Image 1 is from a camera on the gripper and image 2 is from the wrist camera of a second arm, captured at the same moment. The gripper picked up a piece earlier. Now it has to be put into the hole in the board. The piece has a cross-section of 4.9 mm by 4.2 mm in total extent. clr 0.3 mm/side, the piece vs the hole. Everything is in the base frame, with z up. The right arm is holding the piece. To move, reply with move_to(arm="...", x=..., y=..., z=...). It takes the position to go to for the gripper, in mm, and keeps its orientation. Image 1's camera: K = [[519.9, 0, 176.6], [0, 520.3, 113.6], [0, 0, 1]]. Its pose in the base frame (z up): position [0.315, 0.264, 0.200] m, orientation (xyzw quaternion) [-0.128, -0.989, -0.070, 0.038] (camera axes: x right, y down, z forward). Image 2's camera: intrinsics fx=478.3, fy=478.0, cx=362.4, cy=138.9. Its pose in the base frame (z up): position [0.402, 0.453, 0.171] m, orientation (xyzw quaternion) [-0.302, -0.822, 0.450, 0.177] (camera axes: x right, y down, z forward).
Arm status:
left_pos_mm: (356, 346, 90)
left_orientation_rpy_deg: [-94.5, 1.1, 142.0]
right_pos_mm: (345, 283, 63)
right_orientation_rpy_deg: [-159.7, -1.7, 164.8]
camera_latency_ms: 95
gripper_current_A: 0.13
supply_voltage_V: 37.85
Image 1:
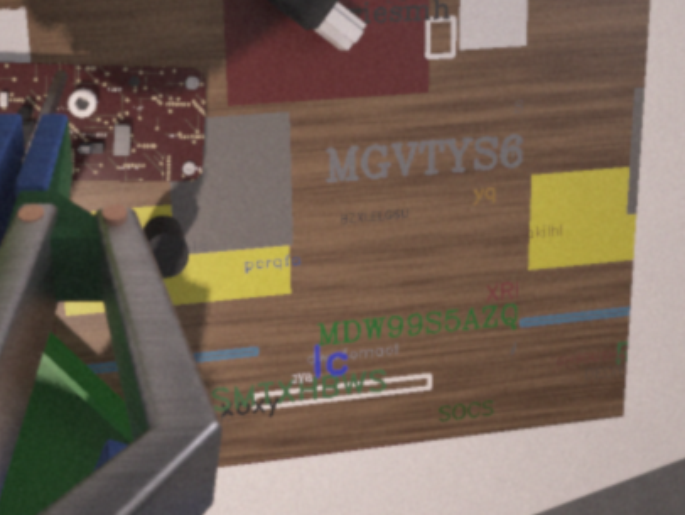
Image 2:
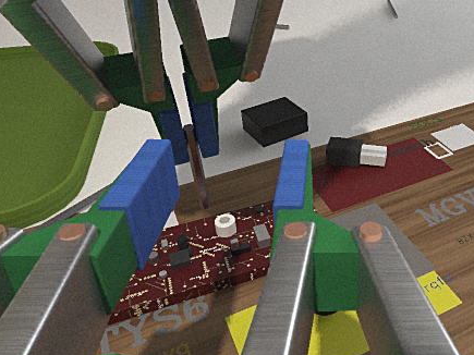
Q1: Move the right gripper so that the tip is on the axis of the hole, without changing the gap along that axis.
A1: move_to(arm="right", x=341, y=295, z=63)
